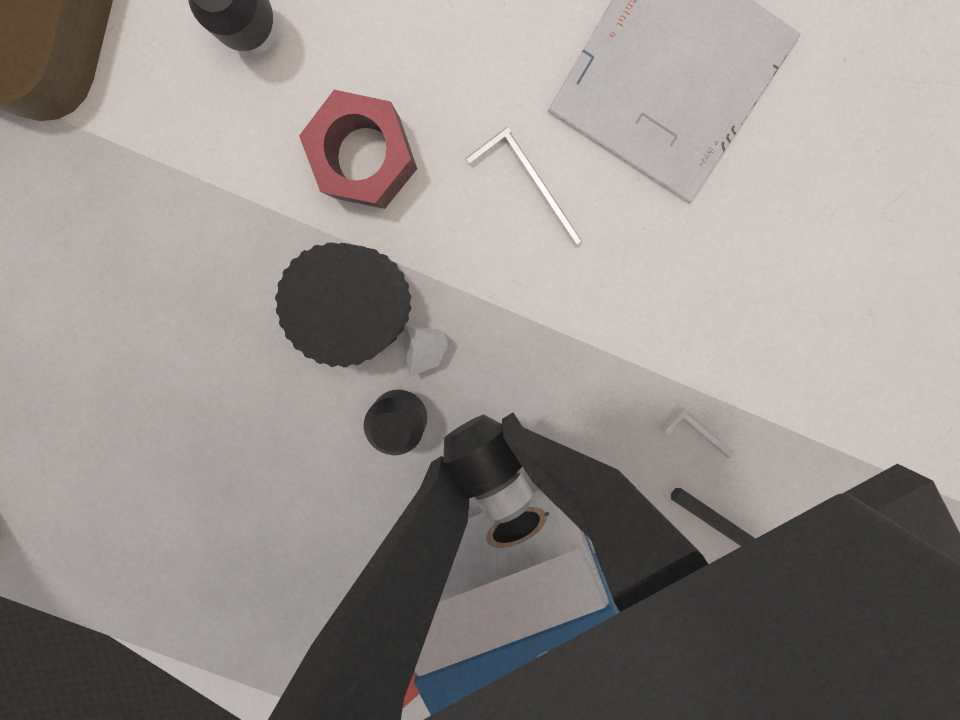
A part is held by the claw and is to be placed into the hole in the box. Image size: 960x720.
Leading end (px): [513, 512]
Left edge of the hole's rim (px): [493, 537]
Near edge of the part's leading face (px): [516, 517]
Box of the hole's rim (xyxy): [492, 511, 540, 543]
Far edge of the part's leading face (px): [511, 506]
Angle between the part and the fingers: 98°
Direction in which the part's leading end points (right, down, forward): [0.50, 0.87, 0.02]
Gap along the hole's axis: 10.3 mm
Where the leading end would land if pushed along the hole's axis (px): [524, 536]

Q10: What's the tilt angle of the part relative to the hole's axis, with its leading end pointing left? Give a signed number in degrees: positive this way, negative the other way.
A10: -6

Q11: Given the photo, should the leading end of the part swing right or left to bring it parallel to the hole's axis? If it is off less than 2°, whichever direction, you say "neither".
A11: Left

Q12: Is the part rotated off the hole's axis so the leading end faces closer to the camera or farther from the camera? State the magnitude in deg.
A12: Closer, 9°

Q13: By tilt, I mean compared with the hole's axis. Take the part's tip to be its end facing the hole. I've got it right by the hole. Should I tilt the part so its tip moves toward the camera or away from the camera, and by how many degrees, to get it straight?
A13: Tip away from the camera, 9°

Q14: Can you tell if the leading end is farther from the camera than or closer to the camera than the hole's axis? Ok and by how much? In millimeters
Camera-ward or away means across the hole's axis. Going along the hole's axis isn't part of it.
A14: Closer, 9.5 mm

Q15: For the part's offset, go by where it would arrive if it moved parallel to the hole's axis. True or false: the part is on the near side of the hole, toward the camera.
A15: True

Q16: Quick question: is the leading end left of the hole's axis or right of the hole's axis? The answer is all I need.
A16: Right

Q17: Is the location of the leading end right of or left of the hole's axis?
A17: Right
